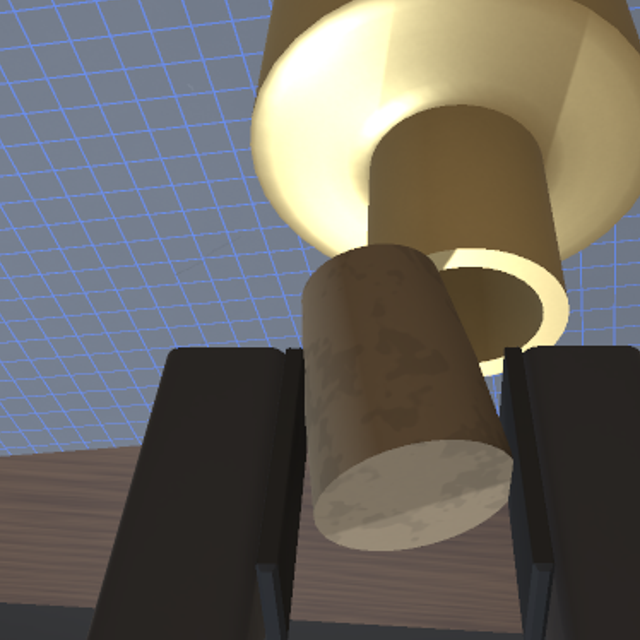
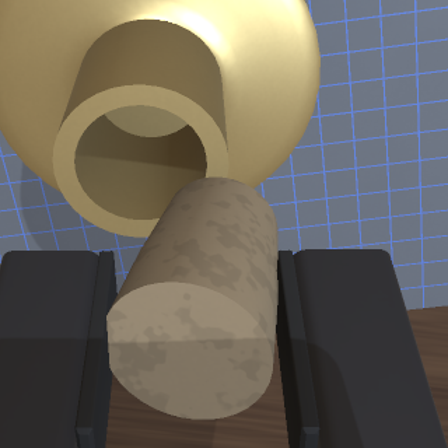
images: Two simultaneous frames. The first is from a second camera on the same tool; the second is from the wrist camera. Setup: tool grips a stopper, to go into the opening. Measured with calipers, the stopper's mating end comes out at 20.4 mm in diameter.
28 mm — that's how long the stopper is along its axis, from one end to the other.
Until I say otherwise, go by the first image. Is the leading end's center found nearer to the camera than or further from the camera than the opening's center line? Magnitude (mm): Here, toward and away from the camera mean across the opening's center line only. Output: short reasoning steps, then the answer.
The first image: leading end at (371, 292), opening at (466, 317)
The second image: leading end at (221, 225), opening at (140, 164)
Let g be the gap along the axis, d the offset away from the first image's camera, and s the offset to the right in the first image
s ≈ -12.3 mm
In the first image it looks -3.8 mm out along the axis: 0.79 g + 0.62 d + 0.04 s = -3.8
In the second image it looks 8.0 mm out along the axis: 0.51 g - 0.85 d + 0.14 s = 8.0
Solving: g = 3.3 mm, d = -9.5 mm
So: 9.5 mm nearer

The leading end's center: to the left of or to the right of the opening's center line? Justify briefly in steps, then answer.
Leading end at (371, 292), opening at (466, 317)
Gap along the axis ≈ 3.2 mm
Pushed straight in, it lands at (372, 272)
Its miss has a component of 93.4 px to the left
Scale that way ≈ 7.62 px/mm
Offset = 93.4 / 7.62 = 12.3 mm
So: left
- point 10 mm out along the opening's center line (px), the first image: (471, 381)
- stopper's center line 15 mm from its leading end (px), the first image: (394, 394)
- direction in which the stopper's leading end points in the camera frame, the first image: [-0.19, -0.64, 0.75]
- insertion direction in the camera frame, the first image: [0.00, -0.64, 0.76]
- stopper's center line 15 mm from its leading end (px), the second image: (204, 287)
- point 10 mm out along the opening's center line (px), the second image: (136, 200)
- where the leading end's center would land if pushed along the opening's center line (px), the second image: (220, 214)
